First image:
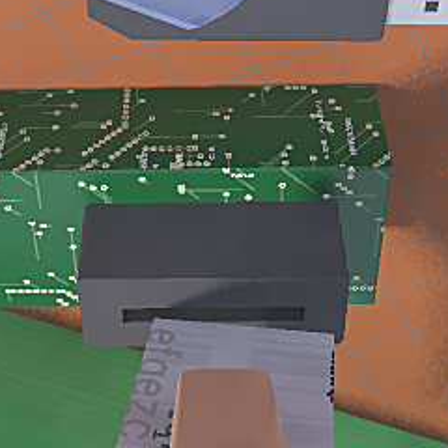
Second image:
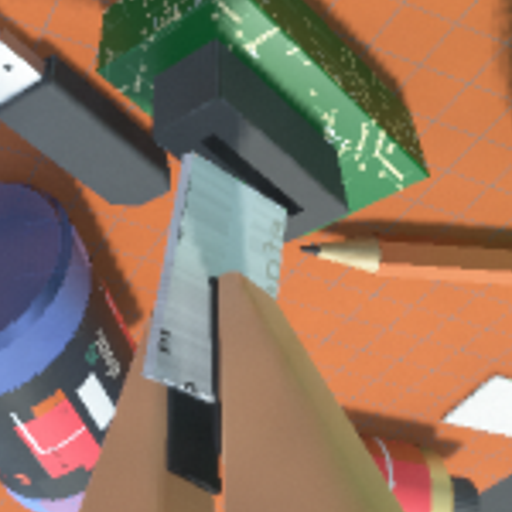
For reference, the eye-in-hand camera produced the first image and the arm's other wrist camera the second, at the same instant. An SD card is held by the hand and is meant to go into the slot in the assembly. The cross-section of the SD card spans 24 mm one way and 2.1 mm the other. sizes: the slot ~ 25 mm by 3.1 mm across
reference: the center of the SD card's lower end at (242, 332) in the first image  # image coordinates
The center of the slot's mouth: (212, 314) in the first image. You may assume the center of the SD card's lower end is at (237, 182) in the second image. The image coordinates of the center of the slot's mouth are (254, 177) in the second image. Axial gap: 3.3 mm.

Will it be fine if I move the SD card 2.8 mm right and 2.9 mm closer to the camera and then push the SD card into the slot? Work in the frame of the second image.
Not yet. That move goes the wrong way. Swing the SD card's rear end 12° right and 18° closer to the camera, pivoting on its leading end. Shift the SD card 2.8 mm right and 2.9 mm farther from the camera. Then slide it straight in.
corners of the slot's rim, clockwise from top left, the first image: (121, 308), (305, 307), (304, 321), (122, 322)
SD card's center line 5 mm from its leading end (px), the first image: (239, 354)
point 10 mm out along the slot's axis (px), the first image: (214, 379)
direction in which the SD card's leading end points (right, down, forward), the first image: [0.16, -0.28, 0.94]
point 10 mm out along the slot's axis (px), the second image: (258, 227)
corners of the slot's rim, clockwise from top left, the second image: (199, 141), (214, 133), (305, 210), (290, 217)
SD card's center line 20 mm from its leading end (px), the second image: (218, 310)
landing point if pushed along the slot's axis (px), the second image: (236, 166)
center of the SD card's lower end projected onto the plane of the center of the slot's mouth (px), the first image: (241, 311)
